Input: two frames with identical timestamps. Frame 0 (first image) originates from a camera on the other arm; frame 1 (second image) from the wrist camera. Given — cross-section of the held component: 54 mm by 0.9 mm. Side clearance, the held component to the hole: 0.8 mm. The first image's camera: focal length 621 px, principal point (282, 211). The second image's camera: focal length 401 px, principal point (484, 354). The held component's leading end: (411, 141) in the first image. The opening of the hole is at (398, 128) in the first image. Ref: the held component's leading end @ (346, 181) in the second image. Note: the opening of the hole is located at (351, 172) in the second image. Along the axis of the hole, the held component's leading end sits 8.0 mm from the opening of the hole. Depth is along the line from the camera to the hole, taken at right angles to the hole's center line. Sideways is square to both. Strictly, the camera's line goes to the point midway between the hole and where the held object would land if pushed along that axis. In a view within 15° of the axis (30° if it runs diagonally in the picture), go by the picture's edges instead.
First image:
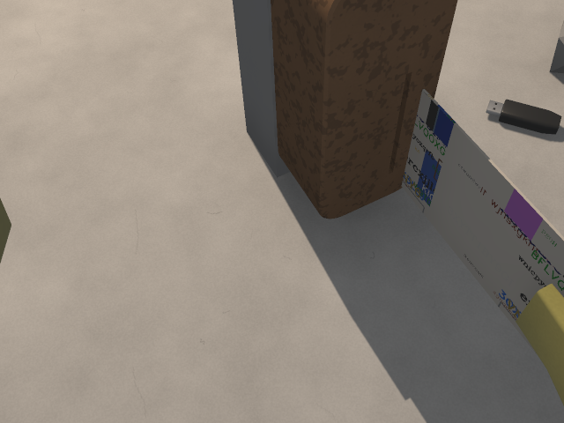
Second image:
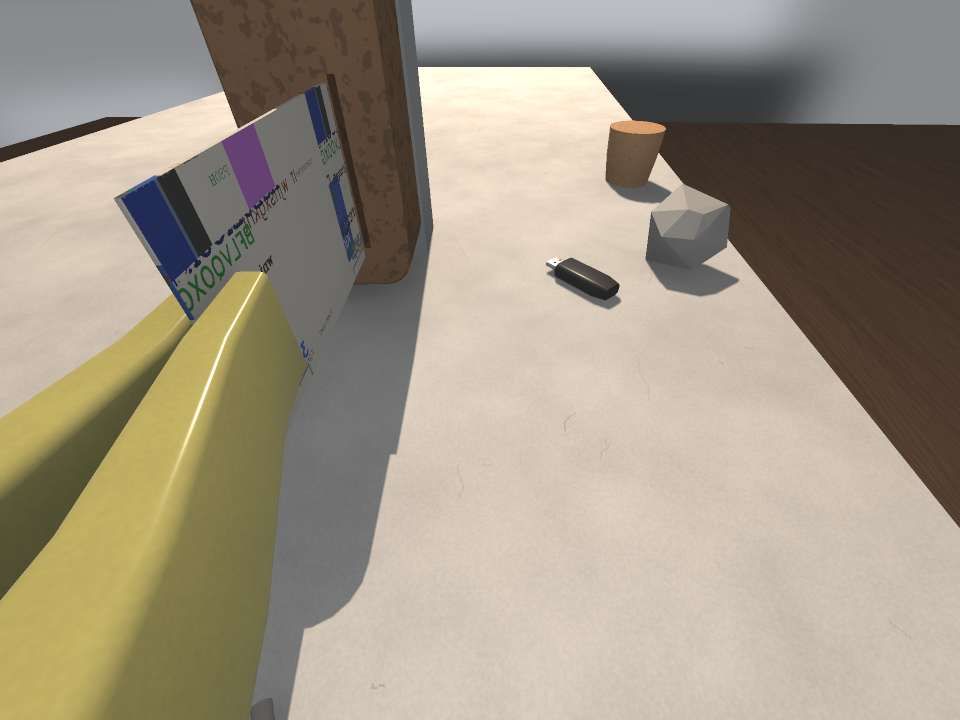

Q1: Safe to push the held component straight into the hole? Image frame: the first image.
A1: Yes. It's lined up and straight, so guide it straight in.
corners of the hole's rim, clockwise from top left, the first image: (406, 74), (412, 71), (392, 172), (388, 174)
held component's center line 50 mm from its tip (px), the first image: (497, 241)
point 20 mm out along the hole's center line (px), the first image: (429, 163)
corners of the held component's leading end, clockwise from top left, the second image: (323, 87), (326, 87), (364, 252), (362, 252)
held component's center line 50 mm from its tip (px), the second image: (293, 256)
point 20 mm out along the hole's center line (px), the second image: (335, 194)
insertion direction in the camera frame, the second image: [0.00, -0.67, 0.74]
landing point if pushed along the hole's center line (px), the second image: (352, 173)
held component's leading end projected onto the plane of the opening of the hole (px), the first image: (399, 127)
